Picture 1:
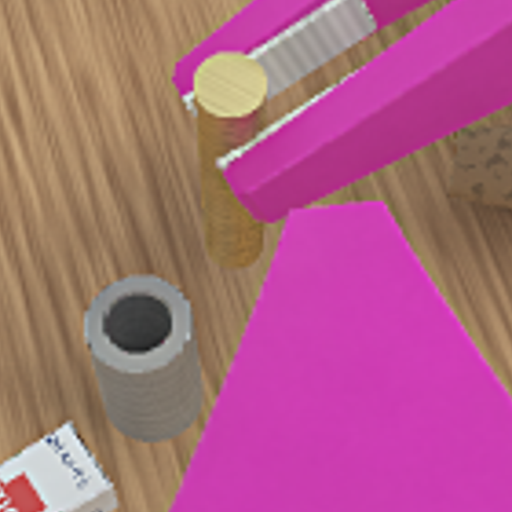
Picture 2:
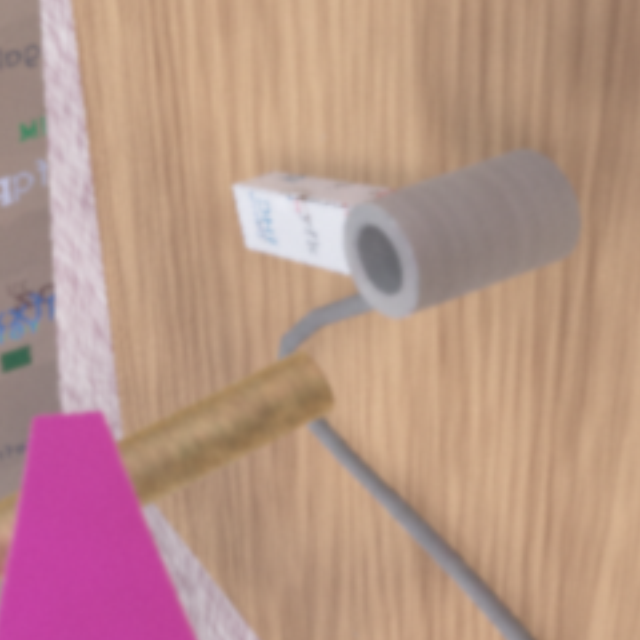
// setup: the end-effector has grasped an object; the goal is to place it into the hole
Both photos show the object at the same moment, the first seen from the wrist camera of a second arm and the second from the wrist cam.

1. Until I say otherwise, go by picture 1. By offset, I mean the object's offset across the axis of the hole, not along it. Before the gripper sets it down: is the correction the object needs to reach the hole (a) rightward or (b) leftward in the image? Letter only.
b
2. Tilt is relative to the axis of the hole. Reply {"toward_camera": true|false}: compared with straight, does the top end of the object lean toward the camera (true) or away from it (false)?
{"toward_camera": true}
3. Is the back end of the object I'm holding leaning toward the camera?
Yes.
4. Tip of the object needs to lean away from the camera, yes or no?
No
